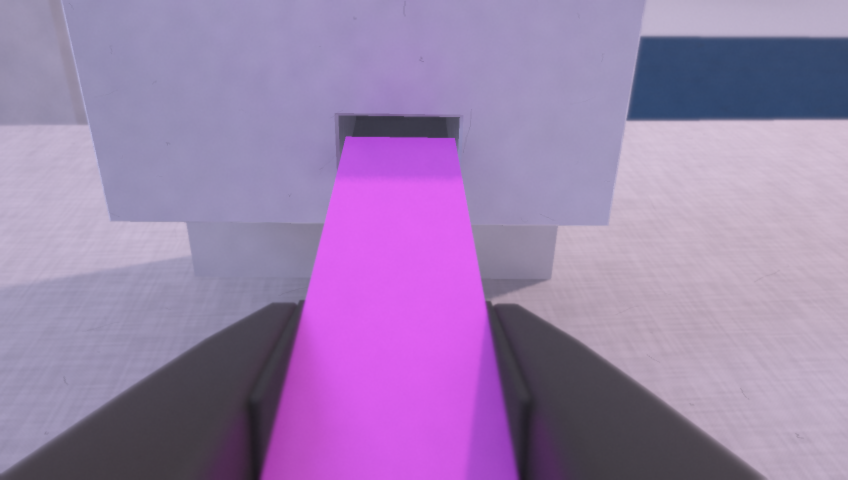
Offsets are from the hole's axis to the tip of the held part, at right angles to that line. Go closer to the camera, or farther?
Closer.

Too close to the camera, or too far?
Too far.

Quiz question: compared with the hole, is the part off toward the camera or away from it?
Away from it
